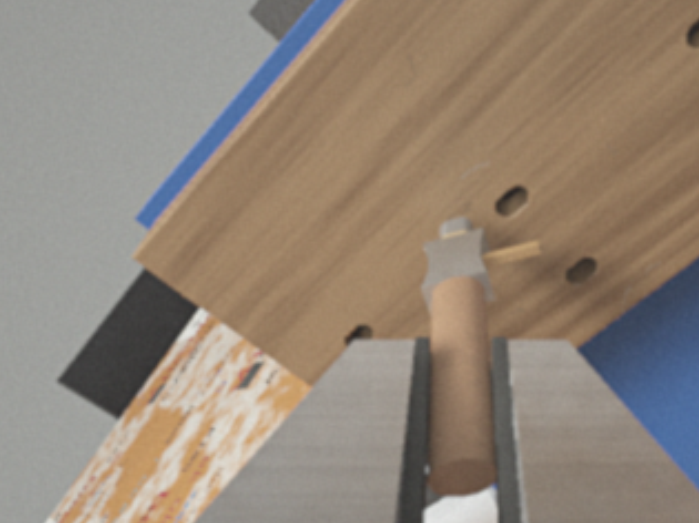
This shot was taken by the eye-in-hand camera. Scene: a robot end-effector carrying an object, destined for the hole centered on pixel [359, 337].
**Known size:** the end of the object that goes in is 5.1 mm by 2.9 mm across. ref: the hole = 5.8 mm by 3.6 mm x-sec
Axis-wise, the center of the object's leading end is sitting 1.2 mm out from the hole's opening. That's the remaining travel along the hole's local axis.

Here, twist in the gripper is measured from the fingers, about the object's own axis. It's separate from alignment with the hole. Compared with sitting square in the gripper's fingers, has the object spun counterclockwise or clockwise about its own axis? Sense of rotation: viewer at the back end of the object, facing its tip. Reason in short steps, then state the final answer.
Across its tip, its midline runs from (443, 229) to (470, 222)
Square in the fingers, that would run from (442, 225) to (470, 225)
So it's rolled about 16° counterclockwise
Answer: Counterclockwise
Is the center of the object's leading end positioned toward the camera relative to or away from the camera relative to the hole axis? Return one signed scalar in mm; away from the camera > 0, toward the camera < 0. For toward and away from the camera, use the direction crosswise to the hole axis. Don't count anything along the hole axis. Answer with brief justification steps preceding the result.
Tip at (456, 225), hole at (359, 337)
Gap along the axis ≈ 1.2 mm
Pushed straight in, it lands at (456, 222)
Its miss has a component of 126.0 px toward the camera
Scale that way ≈ 5.31 px/mm
Offset = 126.0 / 5.31 = 23.7 mm
Answer: -23.7
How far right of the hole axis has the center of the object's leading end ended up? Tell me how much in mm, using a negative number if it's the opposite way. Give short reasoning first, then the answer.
Tip at (456, 225), hole at (359, 337)
Gap along the axis ≈ 1.2 mm
Pushed straight in, it lands at (456, 222)
Its miss has a component of 84.1 px right
Scale that way ≈ 6.11 px/mm
Offset = 84.1 / 6.11 = 13.8 mm
Answer: 13.8
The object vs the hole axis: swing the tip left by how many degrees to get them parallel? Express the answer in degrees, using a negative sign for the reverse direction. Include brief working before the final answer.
Tip at (456, 225)
50 mm back along its center line: (461, 438)
If it were straight, that would be at (455, 434)
The difference has a component of 7.5 px right
At about 9.42 px/mm, that's 7.5 / 9.42 = 0.8 mm
Its back end leans asin(0.8 / 50) = 1° that way, so its tip points left
Answer: -1
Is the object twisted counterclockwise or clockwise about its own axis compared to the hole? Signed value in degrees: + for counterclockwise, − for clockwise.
-29
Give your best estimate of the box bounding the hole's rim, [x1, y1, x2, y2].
[344, 325, 374, 350]
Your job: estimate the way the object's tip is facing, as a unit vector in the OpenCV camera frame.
[-0.03, -0.62, 0.78]
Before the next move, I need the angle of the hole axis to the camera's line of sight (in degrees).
34°
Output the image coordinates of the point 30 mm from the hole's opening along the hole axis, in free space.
(338, 453)
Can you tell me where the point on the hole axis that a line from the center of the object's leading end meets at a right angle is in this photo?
(358, 341)
